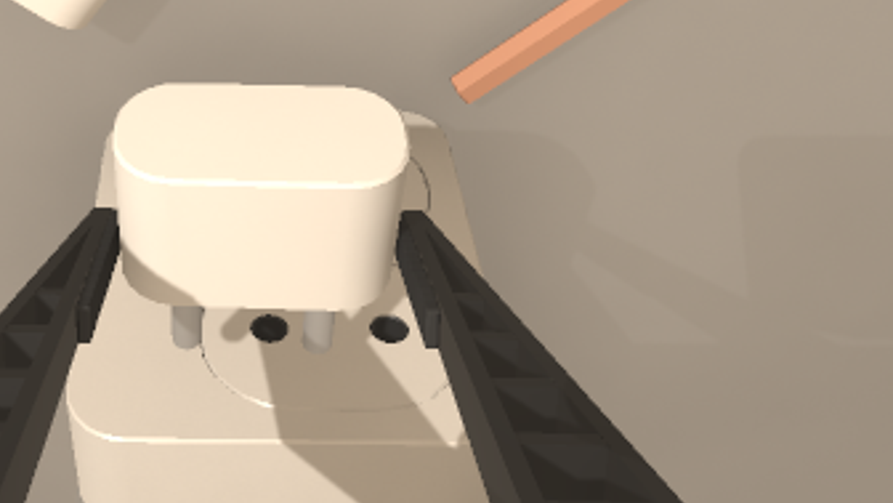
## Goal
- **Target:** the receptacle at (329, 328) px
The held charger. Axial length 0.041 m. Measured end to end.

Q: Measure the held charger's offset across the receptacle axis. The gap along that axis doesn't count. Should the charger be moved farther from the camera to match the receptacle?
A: Yes
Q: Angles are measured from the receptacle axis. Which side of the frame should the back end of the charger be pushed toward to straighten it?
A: Left
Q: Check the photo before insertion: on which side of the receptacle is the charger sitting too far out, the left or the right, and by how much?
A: The left, 11.7 mm
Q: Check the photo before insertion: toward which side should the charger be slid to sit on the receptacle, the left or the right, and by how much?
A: The right, 11.7 mm
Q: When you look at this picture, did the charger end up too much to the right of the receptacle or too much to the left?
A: left
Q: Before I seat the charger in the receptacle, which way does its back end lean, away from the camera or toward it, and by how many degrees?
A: Toward the camera, by 5 degrees.
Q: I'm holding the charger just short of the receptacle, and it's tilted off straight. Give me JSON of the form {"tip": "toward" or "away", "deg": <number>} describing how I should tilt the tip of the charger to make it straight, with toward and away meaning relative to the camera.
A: {"tip": "toward", "deg": 5}
